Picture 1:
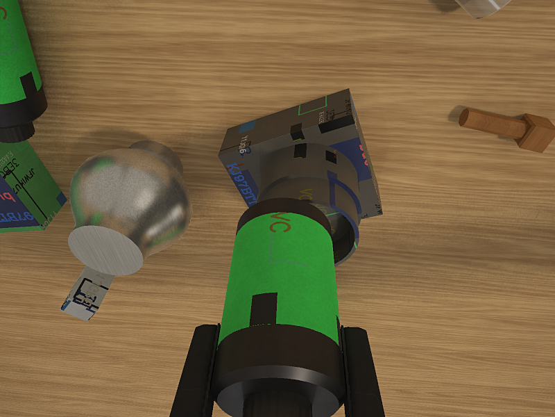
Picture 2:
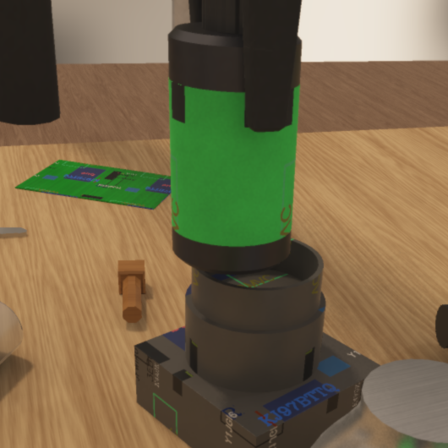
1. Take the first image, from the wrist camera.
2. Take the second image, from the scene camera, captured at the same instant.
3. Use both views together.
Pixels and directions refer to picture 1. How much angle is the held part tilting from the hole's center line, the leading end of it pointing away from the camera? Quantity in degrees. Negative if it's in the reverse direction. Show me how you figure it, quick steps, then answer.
If it were straight, the held part would be seen about 45° from end-on
It's seen about 45° from end-on
Its tail end leans 45 - 45 = 0°
Answer: 0
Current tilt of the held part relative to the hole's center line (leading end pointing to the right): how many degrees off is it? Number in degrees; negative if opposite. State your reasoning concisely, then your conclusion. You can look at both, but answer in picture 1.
Leading end at [284, 229]
50 mm back along its center line: [279, 356]
If it were straight, that would be at [270, 355]
The difference has a component of 9.0 px to the right
At about 3.55 px/mm, that's 9.0 / 3.55 = 2.5 mm
Its tail end leans asin(2.5 / 50) = 3° that way, so its leading end points to the left
Answer: -3
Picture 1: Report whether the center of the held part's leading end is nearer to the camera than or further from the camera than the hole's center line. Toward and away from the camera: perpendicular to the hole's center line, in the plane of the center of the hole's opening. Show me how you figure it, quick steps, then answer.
Picture 1: leading end at [284, 229], hole at [306, 238]
Picture 2: leading end at [231, 253], hole at [257, 259]
Let g be the gap along the axis, d the offset away from picture 1's camera, and s the offset to the right in picture 1
s ≈ -9.2 mm
In picture 1 it looks -3.0 mm out along the axis: 0.72 g + 0.69 d + 0.03 s = -3.0
In picture 2 it looks -8.0 mm across the axis (right is positive): 0.94 d - 0.33 s = -8.0
Solving: g = 7.5 mm, d = -11.7 mm
Answer: nearer
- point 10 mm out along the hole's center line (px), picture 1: [305, 257]
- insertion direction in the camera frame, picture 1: [0.09, -0.67, 0.74]
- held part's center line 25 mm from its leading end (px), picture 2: [233, 172]
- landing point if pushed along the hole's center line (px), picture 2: [230, 275]
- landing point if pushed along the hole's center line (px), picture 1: [285, 216]
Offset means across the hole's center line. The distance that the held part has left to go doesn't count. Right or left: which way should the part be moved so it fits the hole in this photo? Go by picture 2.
right
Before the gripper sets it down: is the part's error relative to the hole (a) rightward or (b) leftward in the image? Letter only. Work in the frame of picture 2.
b
